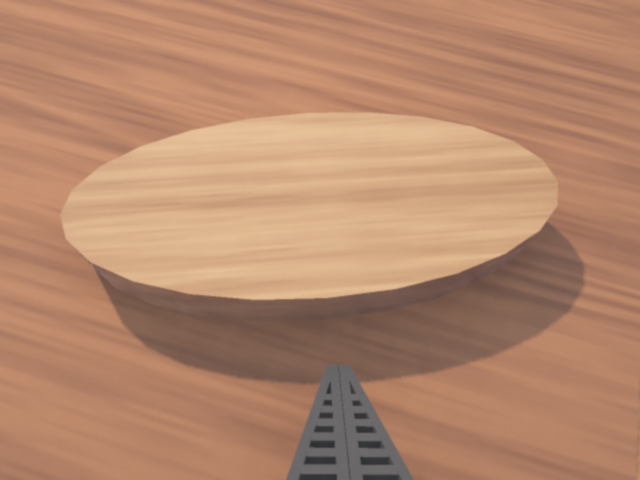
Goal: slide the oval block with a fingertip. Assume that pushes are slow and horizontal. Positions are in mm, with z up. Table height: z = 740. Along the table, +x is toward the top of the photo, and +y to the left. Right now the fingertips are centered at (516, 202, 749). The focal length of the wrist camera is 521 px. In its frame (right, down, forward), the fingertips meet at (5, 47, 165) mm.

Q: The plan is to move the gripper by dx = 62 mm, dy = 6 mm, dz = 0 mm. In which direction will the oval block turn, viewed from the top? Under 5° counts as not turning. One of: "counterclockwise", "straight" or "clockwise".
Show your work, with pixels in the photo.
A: The push goes from (337, 388) to (318, 213).
In the photo, it goes mostly up.
The center of mass is at (315, 214).
The push's line passes through the center of mass.
Pushing up, through the center of mass, slides it with almost no turn.
Answer: straight
